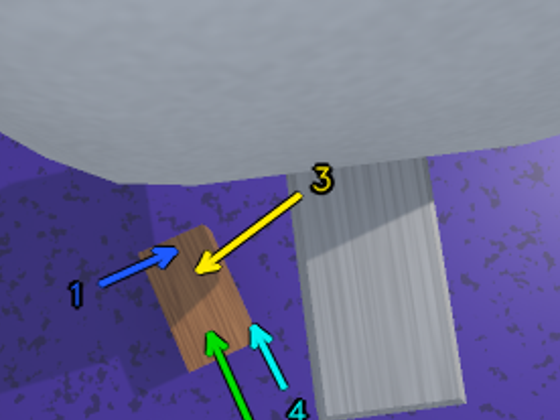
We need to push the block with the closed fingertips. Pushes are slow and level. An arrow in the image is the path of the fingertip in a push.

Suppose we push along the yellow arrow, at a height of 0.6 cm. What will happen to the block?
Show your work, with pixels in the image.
The push goes from (298, 195) to (199, 270).
In the image, it goes mostly left.
The center of mass is at (200, 296).
The push's line passes above the center of mass.
Pushing left, above the center of mass, turns it counterclockwise.
Answer: It slides, and turns counterclockwise by about 25° (seen from above).
